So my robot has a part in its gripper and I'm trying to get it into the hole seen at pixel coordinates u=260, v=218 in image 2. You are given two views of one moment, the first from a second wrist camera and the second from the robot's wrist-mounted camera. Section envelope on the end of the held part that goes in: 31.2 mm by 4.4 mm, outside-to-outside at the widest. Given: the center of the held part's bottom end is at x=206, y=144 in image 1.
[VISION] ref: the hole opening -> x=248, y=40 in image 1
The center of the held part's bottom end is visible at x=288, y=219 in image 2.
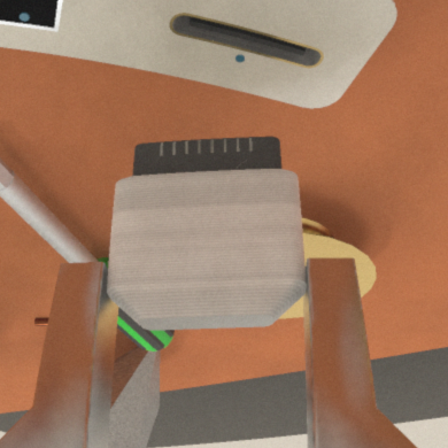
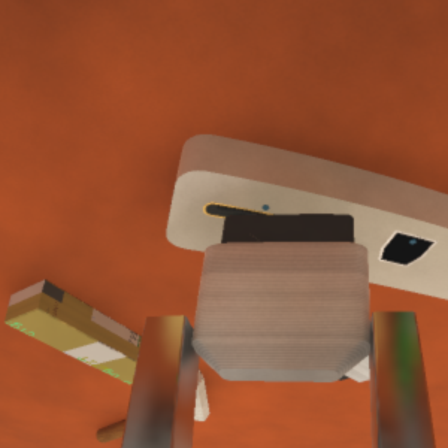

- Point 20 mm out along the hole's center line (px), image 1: x=249, y=109
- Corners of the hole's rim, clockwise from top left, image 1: x=177, y=13, x=323, y=52, x=313, y=68, x=170, y=31
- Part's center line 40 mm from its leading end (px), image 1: x=206, y=319
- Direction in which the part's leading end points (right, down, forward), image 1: [-0.01, -0.94, 0.33]
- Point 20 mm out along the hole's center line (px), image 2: x=256, y=277
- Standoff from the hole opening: 14.1 mm
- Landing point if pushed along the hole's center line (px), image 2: x=290, y=176
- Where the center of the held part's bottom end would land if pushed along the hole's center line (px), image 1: x=209, y=97

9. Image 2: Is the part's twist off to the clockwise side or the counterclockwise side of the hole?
counterclockwise

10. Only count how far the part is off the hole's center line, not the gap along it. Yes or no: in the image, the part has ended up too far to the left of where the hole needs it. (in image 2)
No

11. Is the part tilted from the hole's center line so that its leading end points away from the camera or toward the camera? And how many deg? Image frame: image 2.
Away, 1°

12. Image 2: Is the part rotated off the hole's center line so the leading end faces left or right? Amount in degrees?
Right, 2°

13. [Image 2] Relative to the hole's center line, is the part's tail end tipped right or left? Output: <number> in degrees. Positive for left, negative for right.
2

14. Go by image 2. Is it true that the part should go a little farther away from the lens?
Yes

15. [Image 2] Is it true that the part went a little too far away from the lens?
No
